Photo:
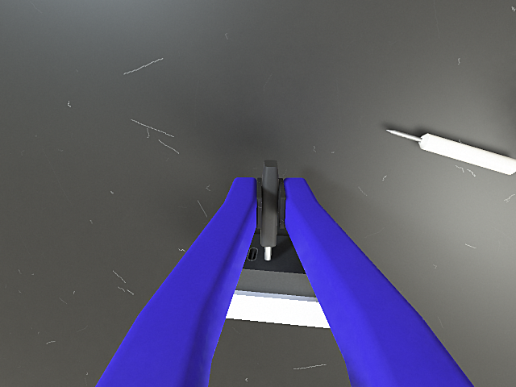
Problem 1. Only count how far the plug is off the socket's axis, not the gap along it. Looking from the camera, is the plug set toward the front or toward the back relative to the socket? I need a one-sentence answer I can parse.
It is set toward the front.
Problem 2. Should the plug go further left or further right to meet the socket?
left
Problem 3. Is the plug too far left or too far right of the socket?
right
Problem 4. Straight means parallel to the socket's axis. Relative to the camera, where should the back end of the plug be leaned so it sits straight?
Toward the camera
